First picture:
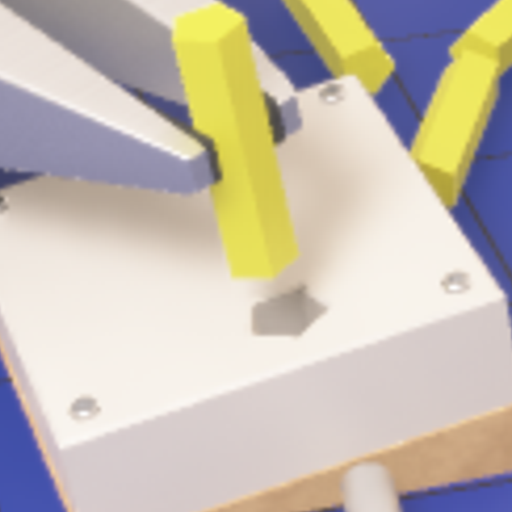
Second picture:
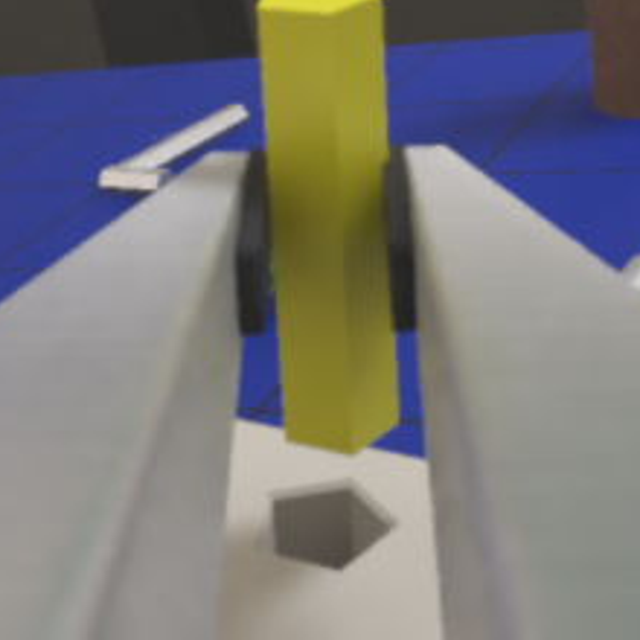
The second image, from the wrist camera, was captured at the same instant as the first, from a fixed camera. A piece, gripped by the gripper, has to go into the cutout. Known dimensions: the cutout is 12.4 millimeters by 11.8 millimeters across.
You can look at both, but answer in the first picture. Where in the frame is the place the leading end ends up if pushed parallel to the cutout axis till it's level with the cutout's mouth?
[275, 317]
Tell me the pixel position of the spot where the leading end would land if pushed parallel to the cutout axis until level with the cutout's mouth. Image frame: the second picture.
[342, 522]
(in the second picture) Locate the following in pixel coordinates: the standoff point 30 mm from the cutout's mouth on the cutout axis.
[307, 224]
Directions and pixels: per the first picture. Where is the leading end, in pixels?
[262, 260]
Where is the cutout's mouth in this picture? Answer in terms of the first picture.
[285, 311]
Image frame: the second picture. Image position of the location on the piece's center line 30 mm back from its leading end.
[321, 113]
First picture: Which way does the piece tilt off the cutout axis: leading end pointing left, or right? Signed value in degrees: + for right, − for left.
0
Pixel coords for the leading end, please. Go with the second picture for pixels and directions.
[337, 421]
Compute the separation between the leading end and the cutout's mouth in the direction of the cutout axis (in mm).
10 mm
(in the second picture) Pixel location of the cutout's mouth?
[322, 521]
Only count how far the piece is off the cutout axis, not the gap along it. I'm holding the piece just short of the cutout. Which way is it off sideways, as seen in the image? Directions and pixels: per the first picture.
Left.
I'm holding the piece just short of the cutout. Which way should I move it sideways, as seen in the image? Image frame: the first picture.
Right.
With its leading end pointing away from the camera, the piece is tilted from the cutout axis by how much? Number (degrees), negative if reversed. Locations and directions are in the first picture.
-1
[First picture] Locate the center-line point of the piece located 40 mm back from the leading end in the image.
[206, 27]
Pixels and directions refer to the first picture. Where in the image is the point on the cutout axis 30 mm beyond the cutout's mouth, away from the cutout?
[246, 144]
